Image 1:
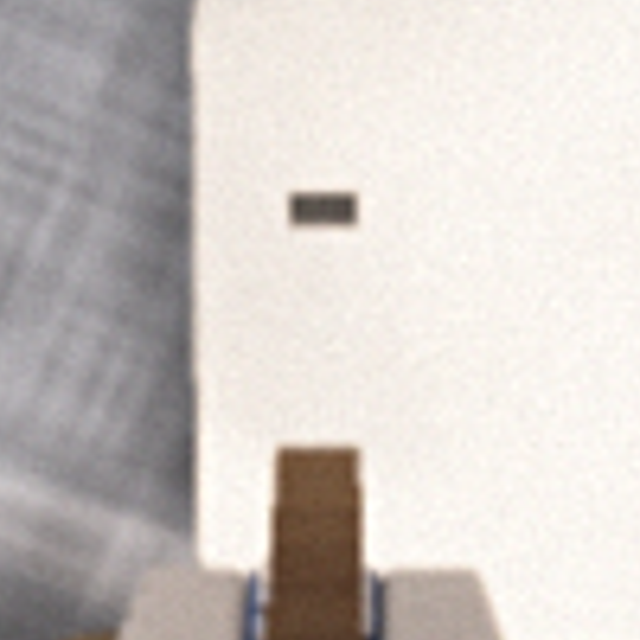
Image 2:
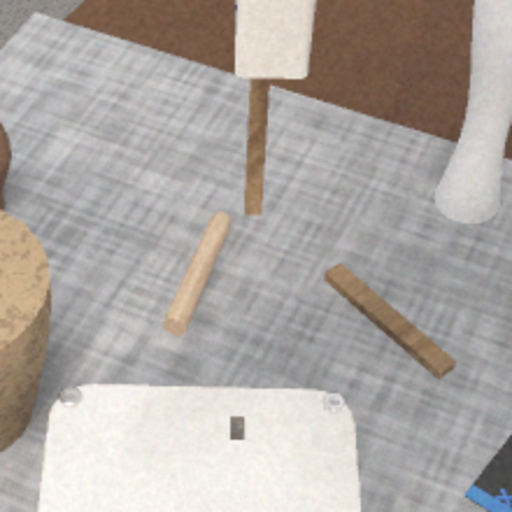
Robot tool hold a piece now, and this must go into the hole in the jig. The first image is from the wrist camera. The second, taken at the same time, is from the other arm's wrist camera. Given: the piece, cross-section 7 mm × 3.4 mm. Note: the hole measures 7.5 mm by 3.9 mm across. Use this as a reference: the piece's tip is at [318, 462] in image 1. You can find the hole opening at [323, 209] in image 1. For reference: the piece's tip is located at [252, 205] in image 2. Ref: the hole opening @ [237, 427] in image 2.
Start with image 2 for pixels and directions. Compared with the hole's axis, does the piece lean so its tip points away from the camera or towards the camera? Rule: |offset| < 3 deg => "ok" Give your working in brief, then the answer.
If it were straight, the piece would be seen about 46° from end-on
It's seen about 46° from end-on
Its tail end leans 46 - 46 = 0°
Answer: ok
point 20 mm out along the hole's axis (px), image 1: [322, 259]
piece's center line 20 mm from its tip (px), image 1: [316, 556]
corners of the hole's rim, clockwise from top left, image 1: [288, 191], [358, 191], [358, 227], [288, 227]
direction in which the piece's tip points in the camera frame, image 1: [0.00, -0.22, 0.98]
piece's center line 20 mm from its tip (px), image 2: [257, 130]
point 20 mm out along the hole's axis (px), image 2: [240, 381]
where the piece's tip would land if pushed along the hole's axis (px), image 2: [238, 427]
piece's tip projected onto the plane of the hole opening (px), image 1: [322, 208]
